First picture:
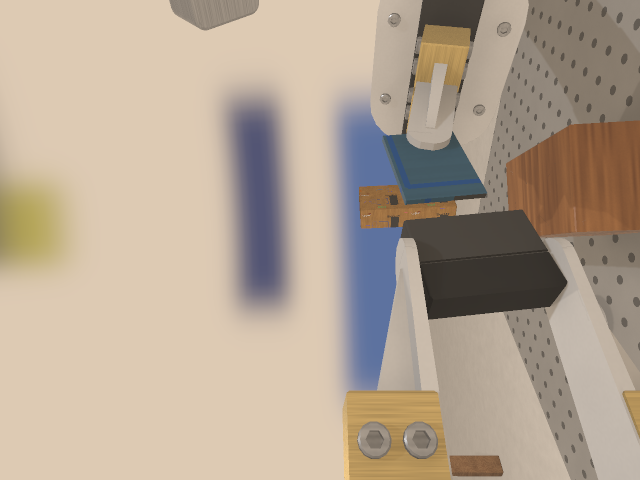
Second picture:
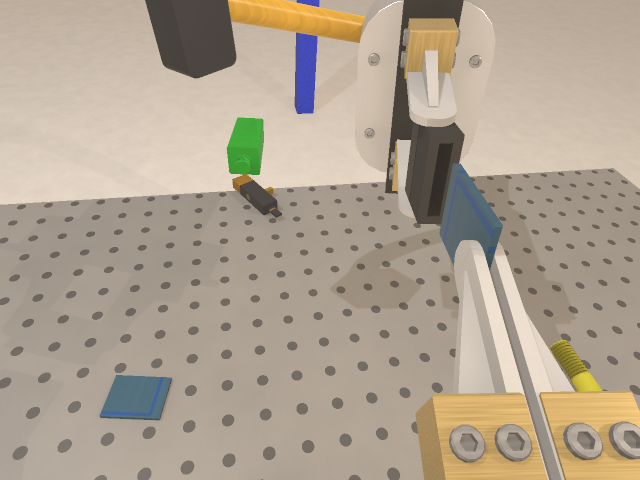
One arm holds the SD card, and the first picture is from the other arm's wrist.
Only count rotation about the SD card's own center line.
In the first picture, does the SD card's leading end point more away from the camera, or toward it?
toward
